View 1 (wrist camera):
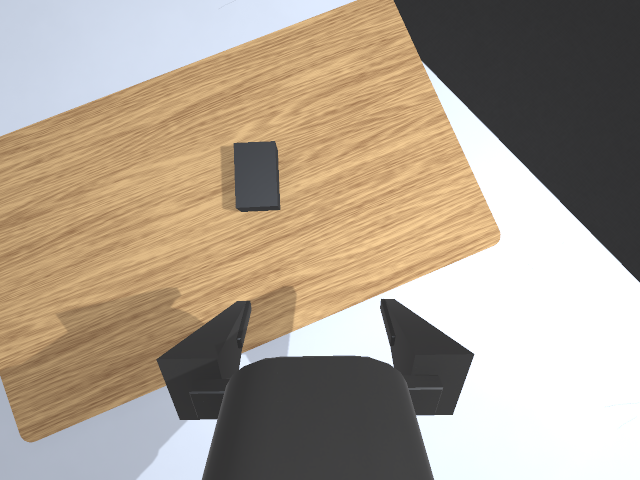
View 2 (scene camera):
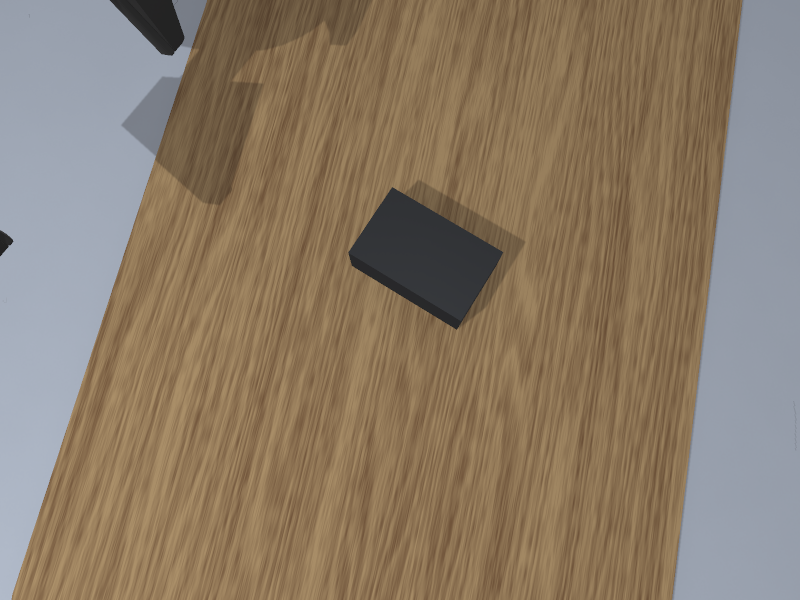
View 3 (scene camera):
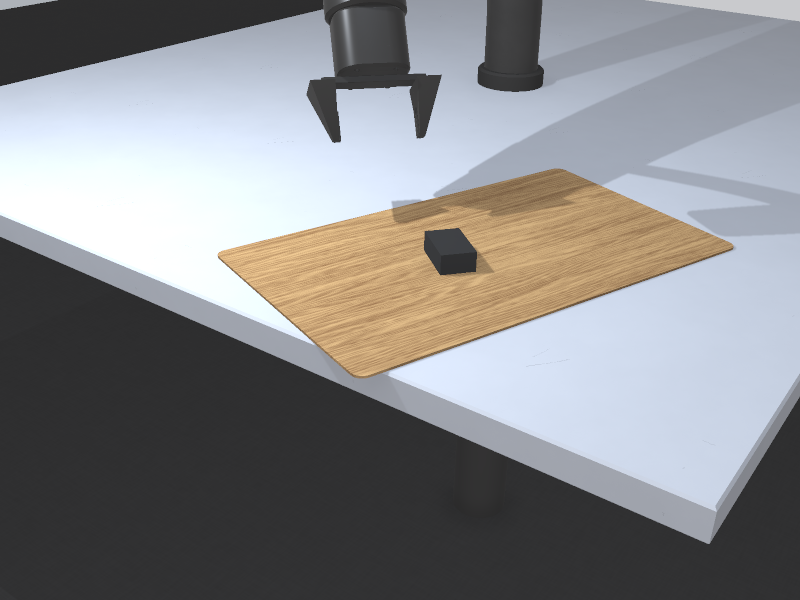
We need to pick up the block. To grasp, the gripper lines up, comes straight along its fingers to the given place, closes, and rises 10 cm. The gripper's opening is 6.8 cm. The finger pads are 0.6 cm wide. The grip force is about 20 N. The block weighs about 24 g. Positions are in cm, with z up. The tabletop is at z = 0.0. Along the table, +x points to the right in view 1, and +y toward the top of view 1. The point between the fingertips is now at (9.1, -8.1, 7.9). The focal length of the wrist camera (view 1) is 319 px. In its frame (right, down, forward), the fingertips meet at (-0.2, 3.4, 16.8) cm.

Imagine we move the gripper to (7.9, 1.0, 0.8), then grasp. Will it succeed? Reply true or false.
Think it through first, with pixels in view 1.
Open fingertips: (256, 173) and (344, 172)
Their height above the table: 0.8 cm
Way in: a finger hits the block at (253, 182).
Answer: false
